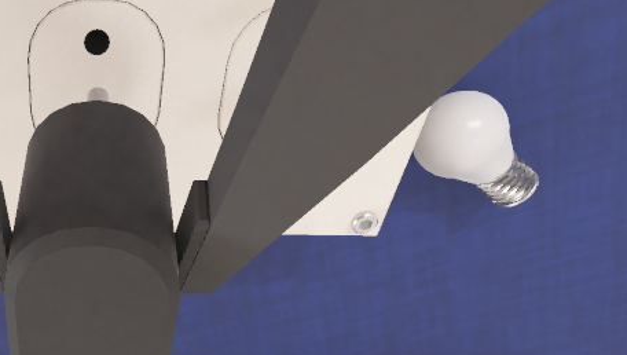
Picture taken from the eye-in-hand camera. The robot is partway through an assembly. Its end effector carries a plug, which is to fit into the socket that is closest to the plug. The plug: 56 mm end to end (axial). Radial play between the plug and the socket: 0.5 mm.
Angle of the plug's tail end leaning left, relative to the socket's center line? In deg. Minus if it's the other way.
+1
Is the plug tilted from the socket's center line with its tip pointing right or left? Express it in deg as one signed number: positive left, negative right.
-1
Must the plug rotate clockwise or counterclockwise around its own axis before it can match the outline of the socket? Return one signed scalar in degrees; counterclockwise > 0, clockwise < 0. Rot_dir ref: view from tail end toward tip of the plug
0
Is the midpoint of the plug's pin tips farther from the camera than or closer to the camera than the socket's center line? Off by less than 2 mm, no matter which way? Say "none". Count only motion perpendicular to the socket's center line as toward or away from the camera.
farther
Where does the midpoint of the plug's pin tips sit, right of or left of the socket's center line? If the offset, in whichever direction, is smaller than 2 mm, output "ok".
ok
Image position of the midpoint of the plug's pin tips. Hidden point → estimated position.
[96, 140]
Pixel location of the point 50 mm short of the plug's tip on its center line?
[91, 308]
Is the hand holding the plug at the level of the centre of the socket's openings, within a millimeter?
no
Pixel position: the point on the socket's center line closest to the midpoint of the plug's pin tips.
[96, 117]
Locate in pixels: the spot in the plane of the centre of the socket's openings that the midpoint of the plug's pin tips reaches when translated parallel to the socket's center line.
[96, 108]
